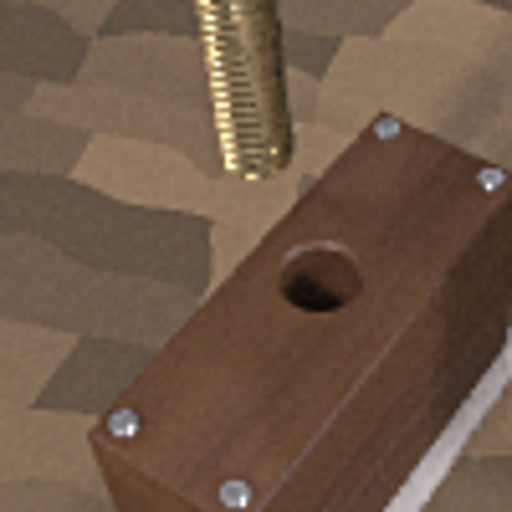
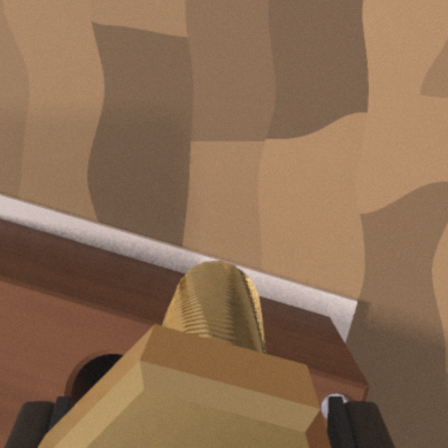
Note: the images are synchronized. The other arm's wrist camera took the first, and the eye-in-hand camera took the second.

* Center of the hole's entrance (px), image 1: (319, 276)
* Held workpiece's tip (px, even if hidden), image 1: (258, 154)
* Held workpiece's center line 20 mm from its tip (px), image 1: (249, 88)
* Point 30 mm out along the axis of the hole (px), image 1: (312, 179)
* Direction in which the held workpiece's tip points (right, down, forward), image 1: [-0.02, 0.57, 0.82]
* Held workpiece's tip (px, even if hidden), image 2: (216, 302)
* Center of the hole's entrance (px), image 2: (112, 397)
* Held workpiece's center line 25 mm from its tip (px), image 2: (213, 330)
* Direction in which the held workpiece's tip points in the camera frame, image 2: [0.04, 0.02, 1.00]
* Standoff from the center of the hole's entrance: 10 mm
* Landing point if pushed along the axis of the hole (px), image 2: (216, 293)
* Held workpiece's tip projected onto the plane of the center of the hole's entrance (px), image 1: (261, 184)
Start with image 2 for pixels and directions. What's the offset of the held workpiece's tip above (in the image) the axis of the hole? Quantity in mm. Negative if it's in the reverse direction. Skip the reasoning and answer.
20
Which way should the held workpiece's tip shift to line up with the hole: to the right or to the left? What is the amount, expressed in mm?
20 mm left
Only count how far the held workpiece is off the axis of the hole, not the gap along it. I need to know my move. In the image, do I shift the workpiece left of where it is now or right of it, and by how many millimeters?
Left of it, 20 mm
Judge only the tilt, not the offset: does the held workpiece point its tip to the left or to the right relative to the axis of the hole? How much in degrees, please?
1 degree right
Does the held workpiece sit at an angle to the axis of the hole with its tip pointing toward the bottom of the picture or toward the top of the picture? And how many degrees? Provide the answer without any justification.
1 degree down
